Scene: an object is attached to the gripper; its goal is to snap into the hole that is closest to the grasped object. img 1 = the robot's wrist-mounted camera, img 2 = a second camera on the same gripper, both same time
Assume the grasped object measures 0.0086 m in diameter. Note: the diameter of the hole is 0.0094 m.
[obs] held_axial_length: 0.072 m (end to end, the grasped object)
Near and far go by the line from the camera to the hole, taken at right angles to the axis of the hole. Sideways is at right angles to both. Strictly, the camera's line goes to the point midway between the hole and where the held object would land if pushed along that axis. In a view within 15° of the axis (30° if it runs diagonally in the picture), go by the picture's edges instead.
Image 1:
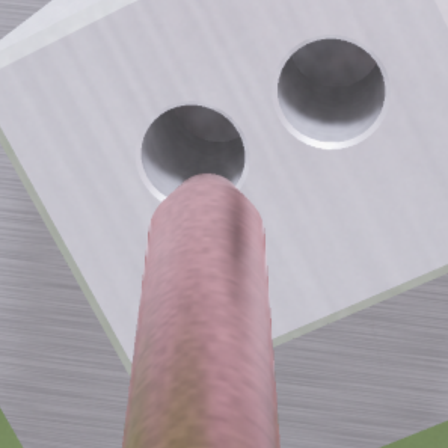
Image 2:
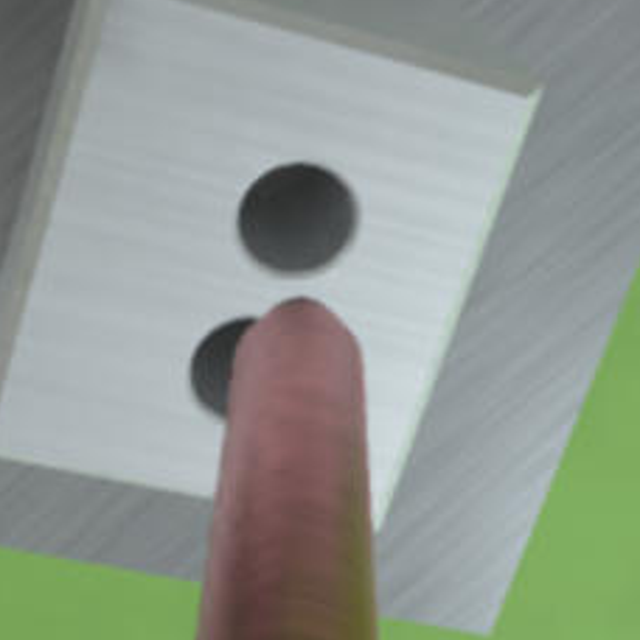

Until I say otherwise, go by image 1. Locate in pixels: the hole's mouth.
(192, 157)
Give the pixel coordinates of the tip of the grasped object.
(207, 205)
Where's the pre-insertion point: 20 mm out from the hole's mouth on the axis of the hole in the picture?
(156, 239)
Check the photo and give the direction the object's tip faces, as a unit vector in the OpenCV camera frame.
[0.00, -0.32, 0.95]
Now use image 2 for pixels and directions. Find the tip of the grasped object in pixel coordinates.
(300, 332)
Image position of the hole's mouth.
(296, 220)
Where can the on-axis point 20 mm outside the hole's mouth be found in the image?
(335, 328)
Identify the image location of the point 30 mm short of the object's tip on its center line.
(288, 599)
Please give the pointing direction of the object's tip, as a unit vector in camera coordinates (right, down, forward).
[0.00, -0.32, 0.95]
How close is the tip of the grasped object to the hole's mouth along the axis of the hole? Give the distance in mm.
14.6 mm
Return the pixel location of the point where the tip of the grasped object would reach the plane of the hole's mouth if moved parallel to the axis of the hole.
(276, 253)
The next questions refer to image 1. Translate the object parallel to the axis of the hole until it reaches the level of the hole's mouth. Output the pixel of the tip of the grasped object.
(226, 149)
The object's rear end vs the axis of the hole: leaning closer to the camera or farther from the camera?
farther
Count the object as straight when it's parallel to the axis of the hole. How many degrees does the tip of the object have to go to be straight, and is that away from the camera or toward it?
3°, away from the camera
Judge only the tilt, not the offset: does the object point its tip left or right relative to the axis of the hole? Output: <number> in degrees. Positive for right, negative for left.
-8
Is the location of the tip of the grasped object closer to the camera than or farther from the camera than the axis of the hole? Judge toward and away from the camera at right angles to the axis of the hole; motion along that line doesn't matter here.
closer
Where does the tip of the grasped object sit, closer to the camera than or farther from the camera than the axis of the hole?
closer
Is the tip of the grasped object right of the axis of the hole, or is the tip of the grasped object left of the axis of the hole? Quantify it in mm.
right, 2.6 mm
